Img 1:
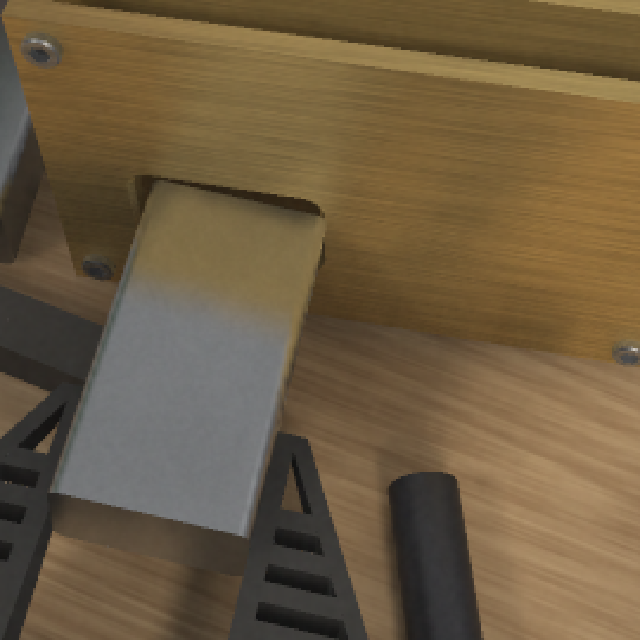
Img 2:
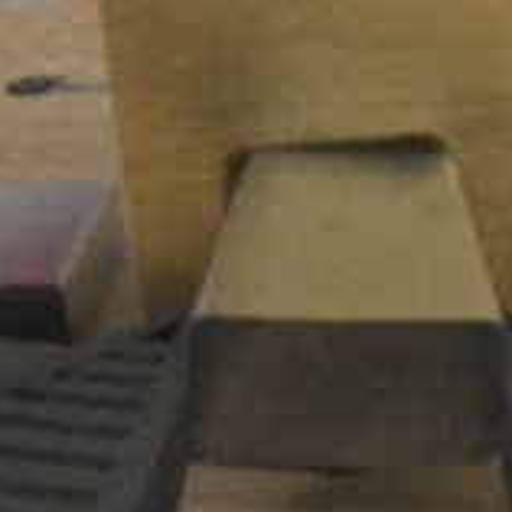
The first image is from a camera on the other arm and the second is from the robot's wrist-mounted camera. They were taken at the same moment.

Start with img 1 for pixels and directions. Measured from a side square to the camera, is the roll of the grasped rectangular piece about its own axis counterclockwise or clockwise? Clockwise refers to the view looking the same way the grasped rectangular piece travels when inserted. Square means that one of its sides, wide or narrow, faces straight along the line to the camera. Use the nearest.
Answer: counterclockwise
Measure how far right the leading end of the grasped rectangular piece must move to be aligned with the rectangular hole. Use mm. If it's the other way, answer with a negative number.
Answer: -1.7
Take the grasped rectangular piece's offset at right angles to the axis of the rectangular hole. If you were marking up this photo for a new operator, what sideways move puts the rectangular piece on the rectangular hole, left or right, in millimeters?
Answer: Left, 1.7 mm
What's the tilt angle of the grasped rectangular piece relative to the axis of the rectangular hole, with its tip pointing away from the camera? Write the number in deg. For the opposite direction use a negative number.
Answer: 0
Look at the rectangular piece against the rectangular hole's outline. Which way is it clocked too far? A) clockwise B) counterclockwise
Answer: A
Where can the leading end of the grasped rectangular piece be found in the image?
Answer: (237, 226)
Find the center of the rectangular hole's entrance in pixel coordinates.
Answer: (227, 224)
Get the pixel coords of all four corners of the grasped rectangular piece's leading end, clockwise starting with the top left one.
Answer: (152, 178), (327, 217), (317, 272), (152, 235)
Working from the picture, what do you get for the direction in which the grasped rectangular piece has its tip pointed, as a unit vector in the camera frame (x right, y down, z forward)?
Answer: [0.20, -0.81, 0.55]
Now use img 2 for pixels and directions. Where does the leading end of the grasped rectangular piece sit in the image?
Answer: (349, 207)
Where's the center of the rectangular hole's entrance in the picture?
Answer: (338, 207)
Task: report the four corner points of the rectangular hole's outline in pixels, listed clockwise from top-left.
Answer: (221, 155), (441, 135), (452, 255), (237, 274)
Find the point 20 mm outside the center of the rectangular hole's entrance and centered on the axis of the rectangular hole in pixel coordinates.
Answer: (335, 256)
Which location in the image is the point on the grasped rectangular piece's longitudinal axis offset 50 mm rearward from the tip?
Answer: (347, 359)
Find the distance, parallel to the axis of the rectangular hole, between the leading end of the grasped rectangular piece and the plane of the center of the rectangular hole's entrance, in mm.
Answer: 0.2 mm
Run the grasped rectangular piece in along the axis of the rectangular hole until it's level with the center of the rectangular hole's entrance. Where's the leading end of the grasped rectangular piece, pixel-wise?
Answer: (349, 207)
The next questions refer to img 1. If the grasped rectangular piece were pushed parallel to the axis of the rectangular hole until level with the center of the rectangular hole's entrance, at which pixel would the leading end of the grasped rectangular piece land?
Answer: (237, 226)
